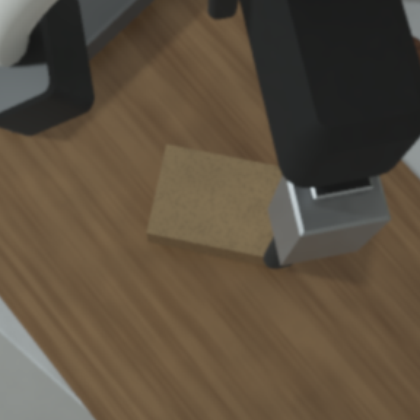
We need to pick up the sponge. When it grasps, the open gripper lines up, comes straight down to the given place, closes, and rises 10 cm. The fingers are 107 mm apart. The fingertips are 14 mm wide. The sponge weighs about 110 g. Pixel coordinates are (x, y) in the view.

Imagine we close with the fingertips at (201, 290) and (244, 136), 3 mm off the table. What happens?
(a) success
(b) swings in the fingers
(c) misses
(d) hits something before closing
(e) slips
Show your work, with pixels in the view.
Way in: clear.
The fingers overlap it by 22 mm from their tips.
Width at the pads: 59 mm
Once gripped, the pads press on it head-on.
Weight: about 110 g
Center of mass: (226, 207), 2 mm horizontally from the middle of where it's gripped
The pads can hold that.
Answer: a
